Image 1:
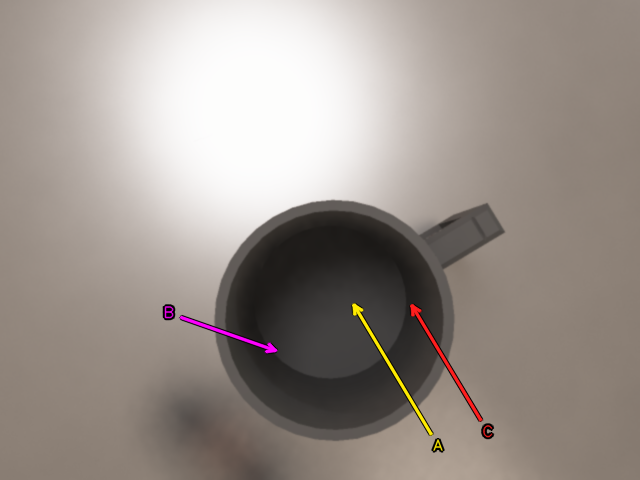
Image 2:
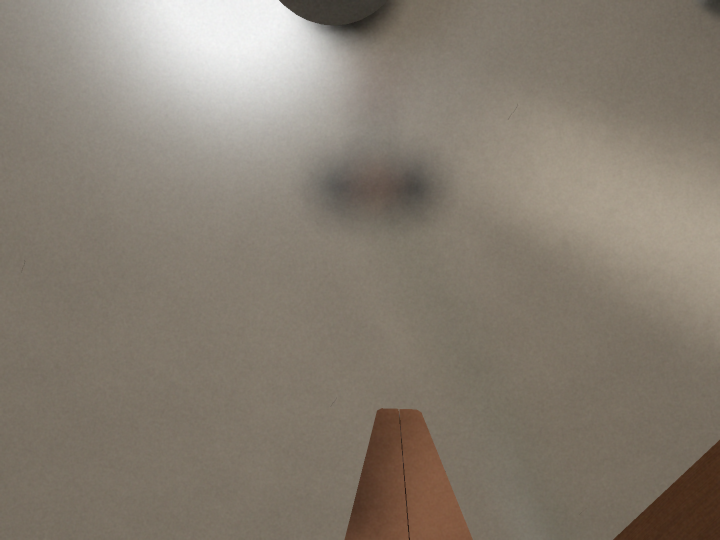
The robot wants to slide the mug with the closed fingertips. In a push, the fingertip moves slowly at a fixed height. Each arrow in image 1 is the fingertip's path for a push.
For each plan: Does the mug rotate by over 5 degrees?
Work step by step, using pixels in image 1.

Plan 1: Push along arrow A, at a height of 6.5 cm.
Center of mass: [344, 299]
Path: [431, 433] to [354, 305]
Looking along the push, its line passes 0.2 cm right of the center of mass.
That leaves almost no lever to turn it.
Answer: No.
